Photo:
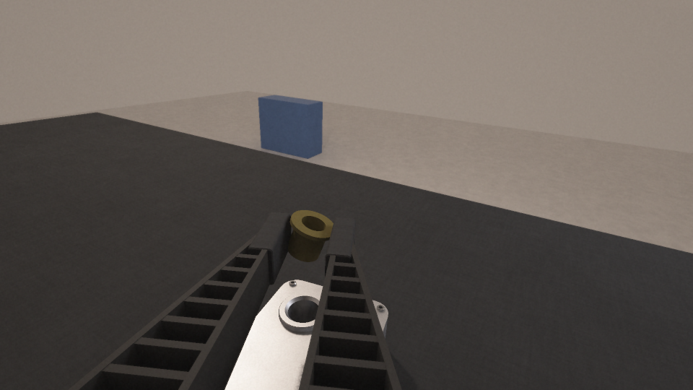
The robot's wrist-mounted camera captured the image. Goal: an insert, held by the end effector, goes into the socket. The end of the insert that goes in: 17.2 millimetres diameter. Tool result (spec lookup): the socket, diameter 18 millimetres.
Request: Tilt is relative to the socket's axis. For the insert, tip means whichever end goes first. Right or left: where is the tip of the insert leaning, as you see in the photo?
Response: left
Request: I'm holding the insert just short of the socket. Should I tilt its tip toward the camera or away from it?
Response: Toward the camera.
